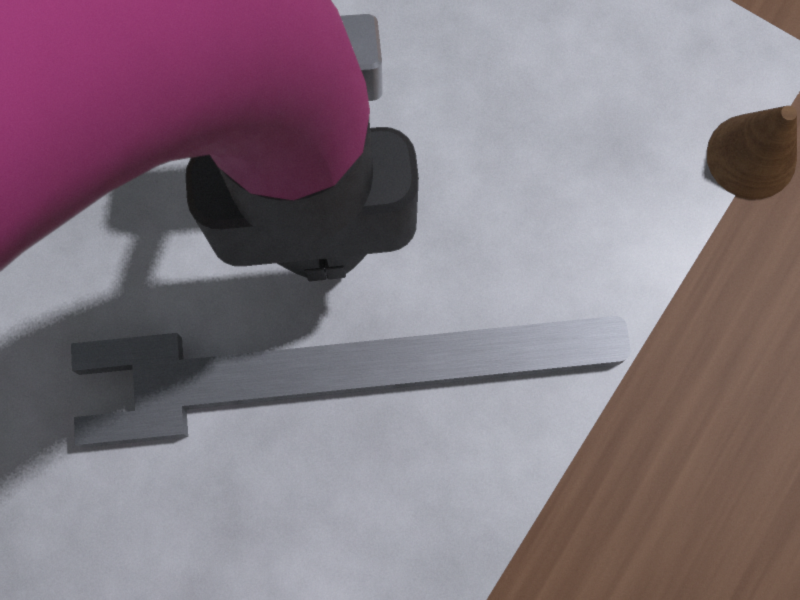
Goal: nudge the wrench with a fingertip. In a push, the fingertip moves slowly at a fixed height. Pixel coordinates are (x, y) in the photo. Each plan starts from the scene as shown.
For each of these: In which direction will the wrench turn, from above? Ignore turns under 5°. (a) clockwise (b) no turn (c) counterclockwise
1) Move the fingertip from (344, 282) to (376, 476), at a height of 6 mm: a
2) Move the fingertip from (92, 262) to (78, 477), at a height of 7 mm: c
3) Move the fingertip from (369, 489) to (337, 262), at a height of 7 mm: c
